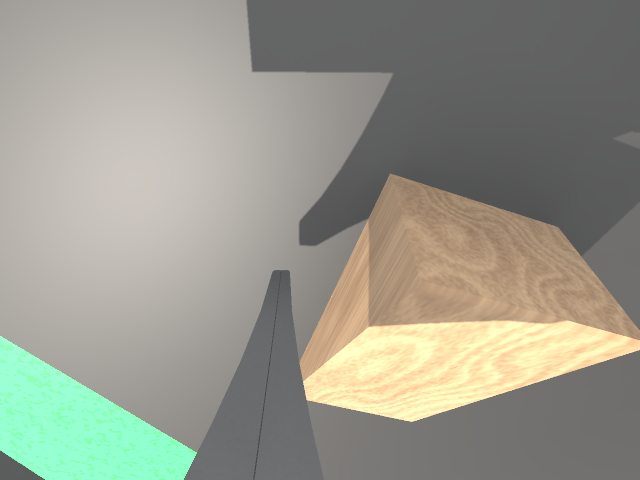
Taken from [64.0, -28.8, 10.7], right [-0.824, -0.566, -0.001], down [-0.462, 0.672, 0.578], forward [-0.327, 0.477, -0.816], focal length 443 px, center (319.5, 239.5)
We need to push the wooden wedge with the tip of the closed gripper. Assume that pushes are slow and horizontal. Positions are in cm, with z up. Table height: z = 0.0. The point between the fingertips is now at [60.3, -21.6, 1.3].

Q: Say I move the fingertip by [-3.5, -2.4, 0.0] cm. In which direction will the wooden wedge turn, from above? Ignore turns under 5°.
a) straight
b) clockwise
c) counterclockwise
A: b
